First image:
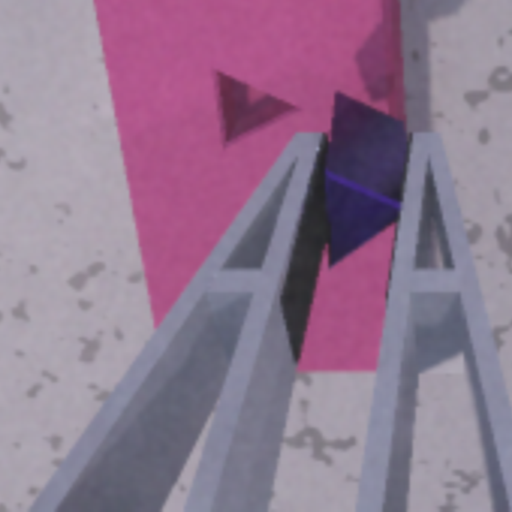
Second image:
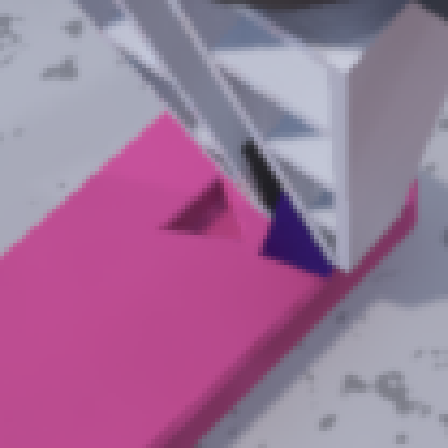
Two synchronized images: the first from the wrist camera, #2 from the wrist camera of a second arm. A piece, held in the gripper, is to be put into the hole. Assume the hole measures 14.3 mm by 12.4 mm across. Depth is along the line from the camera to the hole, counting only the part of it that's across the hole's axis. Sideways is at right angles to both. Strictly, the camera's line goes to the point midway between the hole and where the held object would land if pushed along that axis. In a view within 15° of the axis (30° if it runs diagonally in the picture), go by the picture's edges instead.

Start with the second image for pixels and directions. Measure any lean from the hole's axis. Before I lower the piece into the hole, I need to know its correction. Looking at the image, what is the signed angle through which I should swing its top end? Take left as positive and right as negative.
20°
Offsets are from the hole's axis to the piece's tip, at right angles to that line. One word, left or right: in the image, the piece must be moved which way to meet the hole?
left
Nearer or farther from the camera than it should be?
nearer
